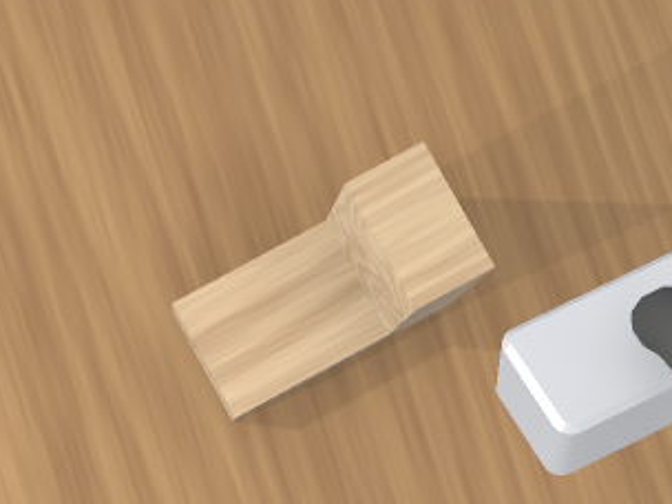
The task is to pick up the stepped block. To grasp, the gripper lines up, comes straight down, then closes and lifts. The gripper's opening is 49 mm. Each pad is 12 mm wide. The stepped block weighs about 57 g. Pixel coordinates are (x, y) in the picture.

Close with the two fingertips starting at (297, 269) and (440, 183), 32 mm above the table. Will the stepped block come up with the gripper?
Yes
